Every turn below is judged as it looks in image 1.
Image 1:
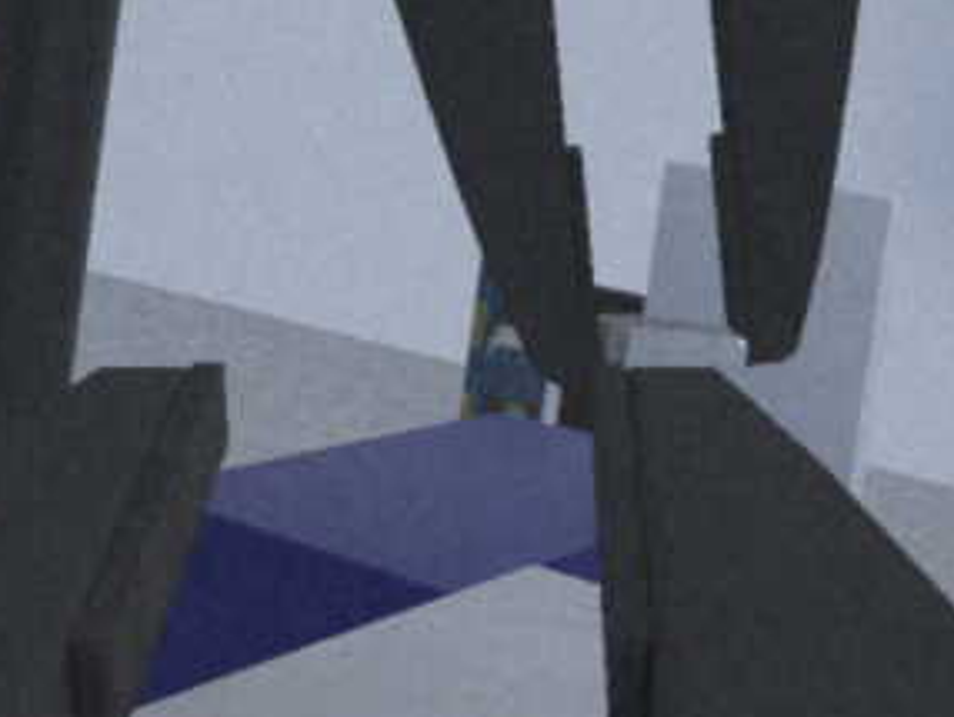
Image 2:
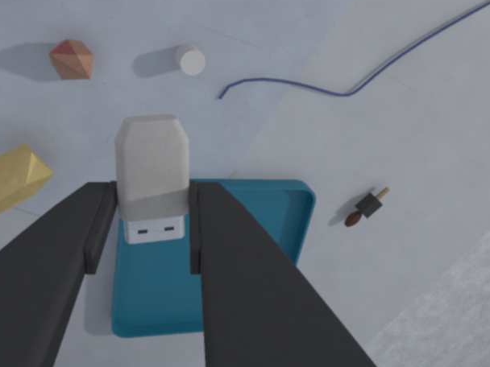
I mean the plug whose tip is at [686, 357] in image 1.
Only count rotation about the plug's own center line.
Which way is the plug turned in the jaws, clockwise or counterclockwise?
clockwise
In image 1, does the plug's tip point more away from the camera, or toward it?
toward
